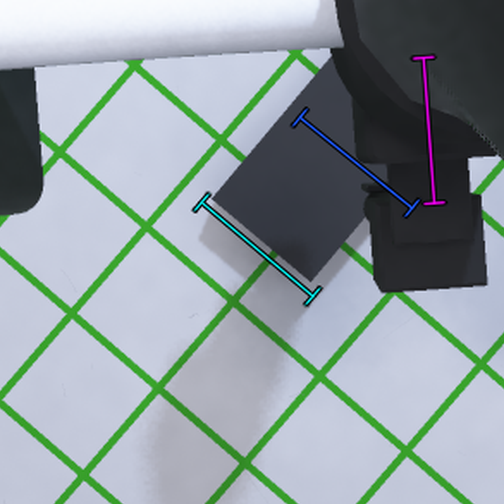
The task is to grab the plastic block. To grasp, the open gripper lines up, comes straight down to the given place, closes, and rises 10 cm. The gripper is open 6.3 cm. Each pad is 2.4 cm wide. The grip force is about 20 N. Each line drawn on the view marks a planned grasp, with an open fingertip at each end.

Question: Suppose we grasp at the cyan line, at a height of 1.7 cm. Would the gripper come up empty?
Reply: No.
